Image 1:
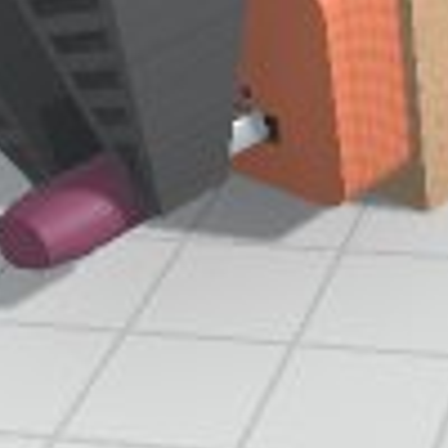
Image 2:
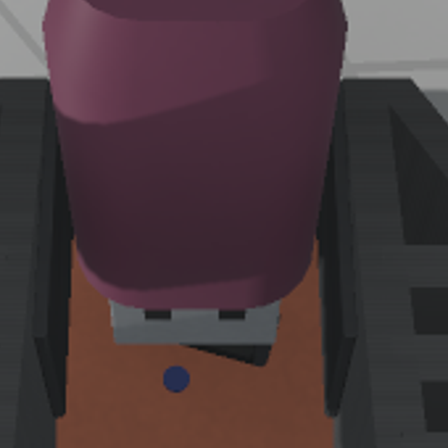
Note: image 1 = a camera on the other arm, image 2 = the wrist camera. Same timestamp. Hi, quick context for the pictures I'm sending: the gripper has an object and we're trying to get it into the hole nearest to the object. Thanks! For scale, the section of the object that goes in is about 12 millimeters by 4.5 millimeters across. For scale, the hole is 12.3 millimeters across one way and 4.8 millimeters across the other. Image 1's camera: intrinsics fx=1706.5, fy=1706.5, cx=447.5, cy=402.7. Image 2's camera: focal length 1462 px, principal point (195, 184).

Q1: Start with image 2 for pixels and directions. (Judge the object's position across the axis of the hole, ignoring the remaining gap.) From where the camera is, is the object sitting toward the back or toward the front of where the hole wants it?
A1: front
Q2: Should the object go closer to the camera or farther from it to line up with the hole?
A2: Farther
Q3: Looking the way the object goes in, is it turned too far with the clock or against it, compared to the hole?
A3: Against it
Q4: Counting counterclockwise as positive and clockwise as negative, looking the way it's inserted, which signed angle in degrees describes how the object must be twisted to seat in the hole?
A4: -17°
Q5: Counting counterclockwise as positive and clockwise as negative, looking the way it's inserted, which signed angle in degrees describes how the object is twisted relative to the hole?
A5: 17°
